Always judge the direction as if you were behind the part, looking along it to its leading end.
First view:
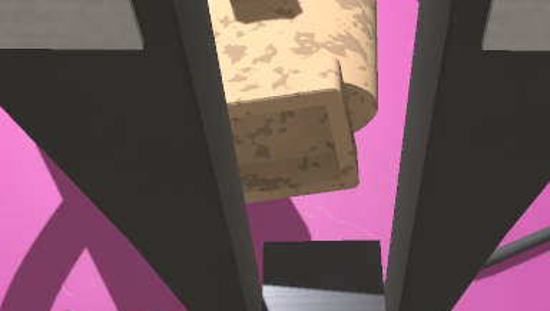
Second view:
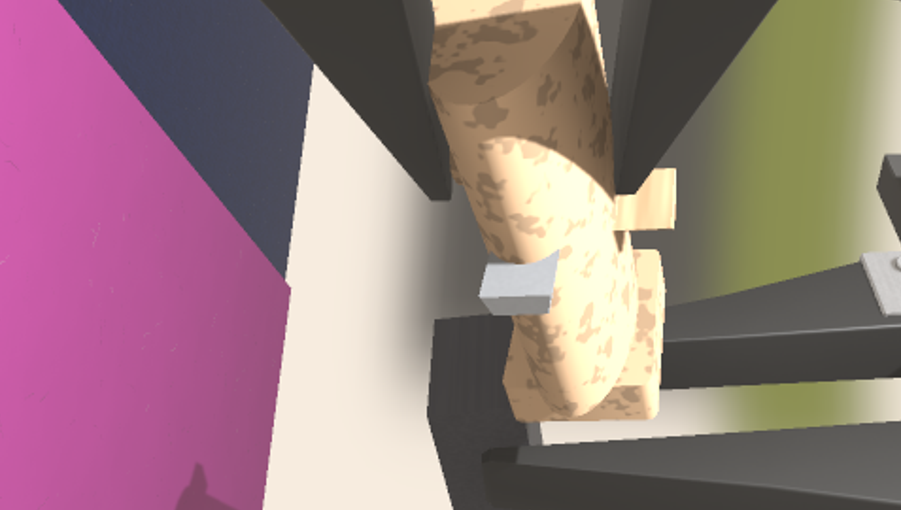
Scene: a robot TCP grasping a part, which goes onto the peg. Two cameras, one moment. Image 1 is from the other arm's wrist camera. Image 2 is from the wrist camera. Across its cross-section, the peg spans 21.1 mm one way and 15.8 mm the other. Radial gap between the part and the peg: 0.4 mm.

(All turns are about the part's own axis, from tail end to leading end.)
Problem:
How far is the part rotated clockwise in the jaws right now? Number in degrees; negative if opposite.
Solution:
10

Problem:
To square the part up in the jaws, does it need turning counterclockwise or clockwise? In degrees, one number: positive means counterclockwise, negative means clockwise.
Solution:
10
